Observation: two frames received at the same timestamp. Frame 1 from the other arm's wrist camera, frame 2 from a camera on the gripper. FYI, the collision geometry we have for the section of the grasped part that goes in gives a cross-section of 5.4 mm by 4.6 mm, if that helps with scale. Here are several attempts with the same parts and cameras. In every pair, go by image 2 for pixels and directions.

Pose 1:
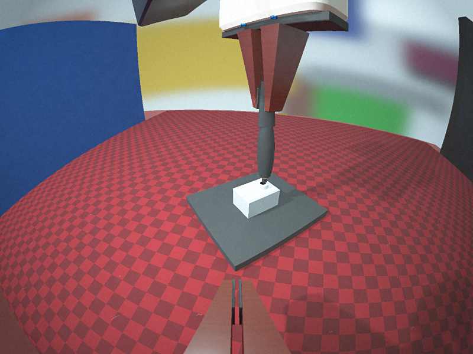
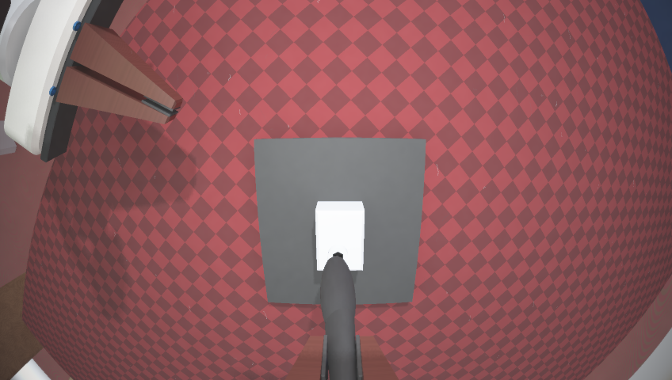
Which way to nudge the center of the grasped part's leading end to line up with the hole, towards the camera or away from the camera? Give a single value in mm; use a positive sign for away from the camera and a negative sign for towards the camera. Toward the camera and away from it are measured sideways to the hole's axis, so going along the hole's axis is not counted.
-0.7
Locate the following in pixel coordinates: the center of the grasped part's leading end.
[335, 259]
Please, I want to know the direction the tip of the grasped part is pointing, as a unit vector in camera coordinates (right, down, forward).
[-0.04, -0.21, 0.98]
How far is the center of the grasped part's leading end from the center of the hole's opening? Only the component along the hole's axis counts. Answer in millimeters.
2.2 mm

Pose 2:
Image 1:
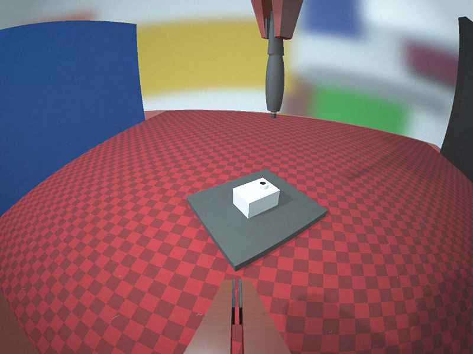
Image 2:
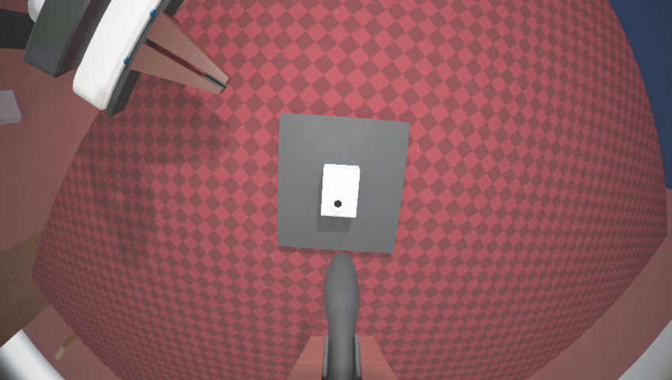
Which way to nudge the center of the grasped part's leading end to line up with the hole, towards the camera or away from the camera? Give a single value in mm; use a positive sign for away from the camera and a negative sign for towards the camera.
-9.4
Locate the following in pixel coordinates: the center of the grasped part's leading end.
[341, 255]
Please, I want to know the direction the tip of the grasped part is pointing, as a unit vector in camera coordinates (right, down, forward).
[0.00, -0.24, 0.97]
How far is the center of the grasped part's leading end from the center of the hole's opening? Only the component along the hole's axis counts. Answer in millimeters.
59.8 mm

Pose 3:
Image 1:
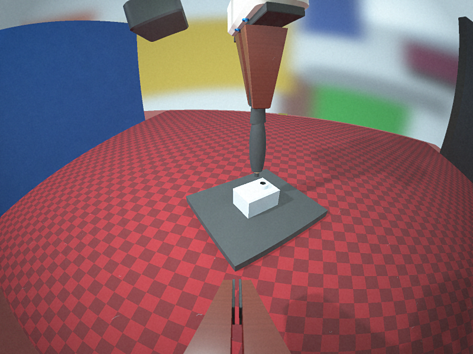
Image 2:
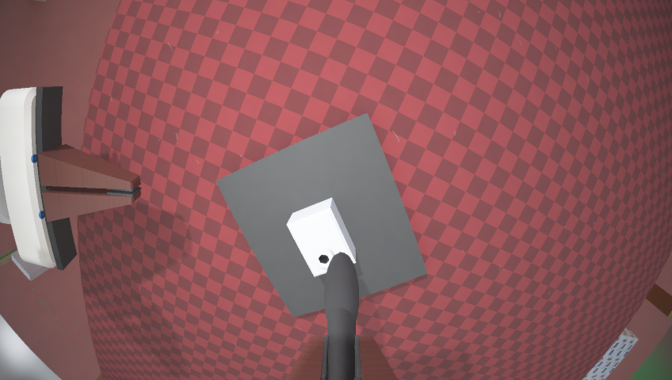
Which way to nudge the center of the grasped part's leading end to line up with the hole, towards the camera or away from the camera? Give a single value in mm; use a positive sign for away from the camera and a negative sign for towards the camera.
4.6
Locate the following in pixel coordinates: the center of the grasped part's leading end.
[341, 255]
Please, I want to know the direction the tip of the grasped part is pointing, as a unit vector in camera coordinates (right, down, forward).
[0.00, -0.24, 0.97]
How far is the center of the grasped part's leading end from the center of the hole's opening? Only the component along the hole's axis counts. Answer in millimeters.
2.5 mm

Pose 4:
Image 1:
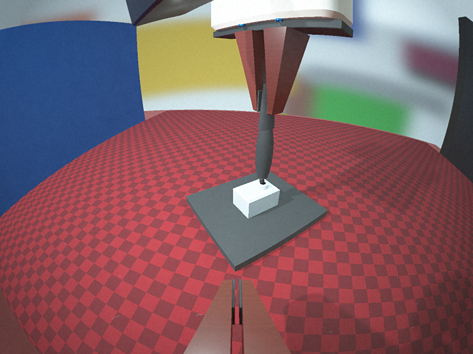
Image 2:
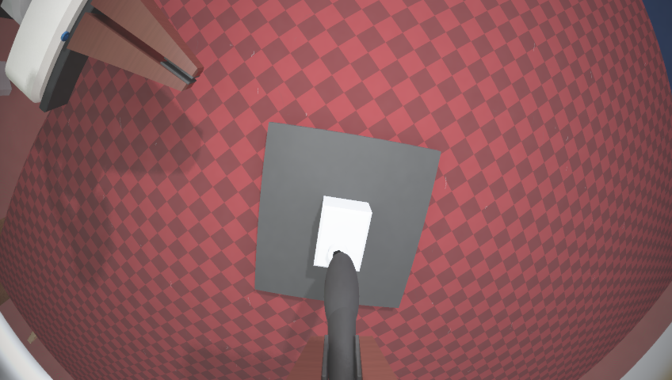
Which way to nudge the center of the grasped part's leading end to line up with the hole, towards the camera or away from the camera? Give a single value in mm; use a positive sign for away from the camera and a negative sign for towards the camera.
-0.2
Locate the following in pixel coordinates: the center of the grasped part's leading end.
[341, 255]
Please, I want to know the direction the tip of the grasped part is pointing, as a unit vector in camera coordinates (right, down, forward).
[0.00, -0.24, 0.97]
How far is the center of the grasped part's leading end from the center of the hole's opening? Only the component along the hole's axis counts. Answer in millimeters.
0.5 mm

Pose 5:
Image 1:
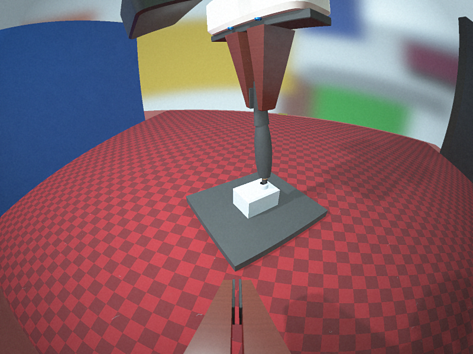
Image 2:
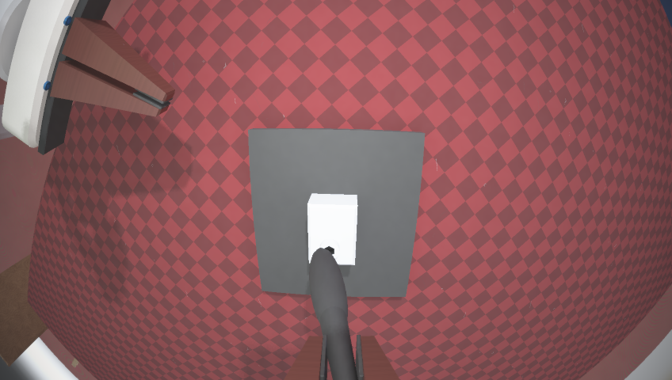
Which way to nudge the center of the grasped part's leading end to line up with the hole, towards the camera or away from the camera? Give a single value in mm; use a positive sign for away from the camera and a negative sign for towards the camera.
0.6
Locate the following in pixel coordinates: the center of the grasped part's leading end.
[320, 251]
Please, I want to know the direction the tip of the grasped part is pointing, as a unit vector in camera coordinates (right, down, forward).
[-0.15, -0.28, 0.95]
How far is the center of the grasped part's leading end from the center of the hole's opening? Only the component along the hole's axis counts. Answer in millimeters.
3.0 mm
